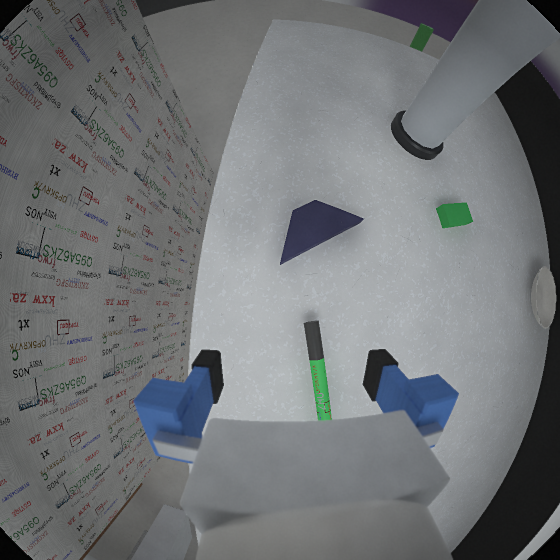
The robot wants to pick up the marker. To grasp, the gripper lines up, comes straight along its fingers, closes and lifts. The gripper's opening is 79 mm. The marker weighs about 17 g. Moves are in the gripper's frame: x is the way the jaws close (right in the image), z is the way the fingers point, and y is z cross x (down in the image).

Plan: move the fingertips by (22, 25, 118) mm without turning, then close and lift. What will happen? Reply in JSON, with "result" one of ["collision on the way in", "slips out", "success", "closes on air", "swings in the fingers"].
{"result": "success"}

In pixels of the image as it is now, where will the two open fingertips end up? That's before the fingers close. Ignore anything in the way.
(269, 331) and (343, 331)
